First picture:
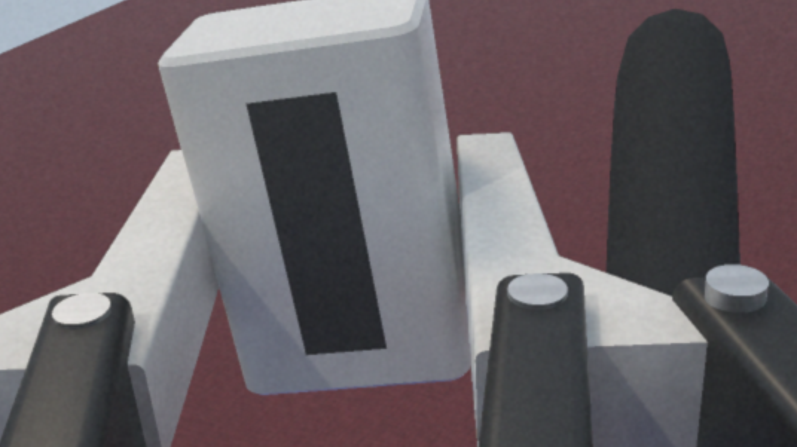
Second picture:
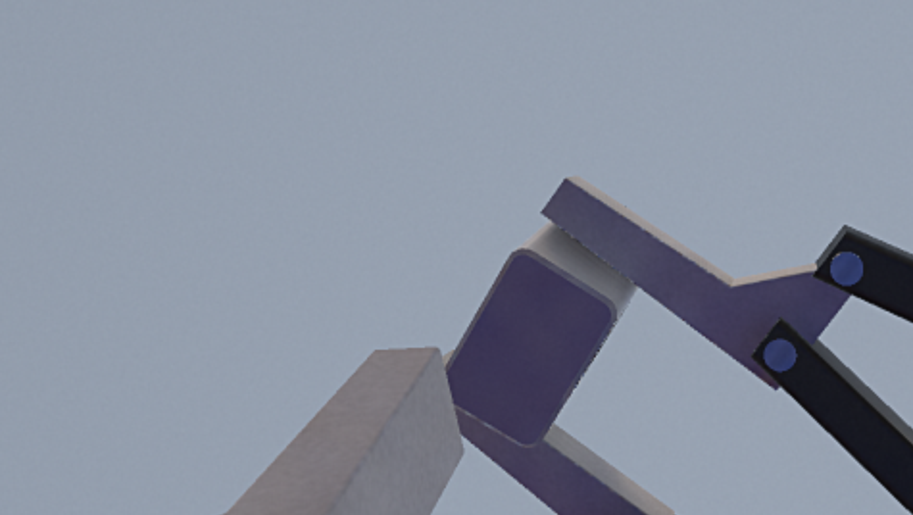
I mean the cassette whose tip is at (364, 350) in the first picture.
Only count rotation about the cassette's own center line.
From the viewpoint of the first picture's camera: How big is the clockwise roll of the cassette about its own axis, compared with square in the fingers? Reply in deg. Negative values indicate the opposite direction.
5

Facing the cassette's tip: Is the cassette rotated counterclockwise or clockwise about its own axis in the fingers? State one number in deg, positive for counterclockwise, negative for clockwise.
5

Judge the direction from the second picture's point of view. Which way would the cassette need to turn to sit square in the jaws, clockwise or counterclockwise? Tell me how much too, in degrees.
Clockwise, 5°
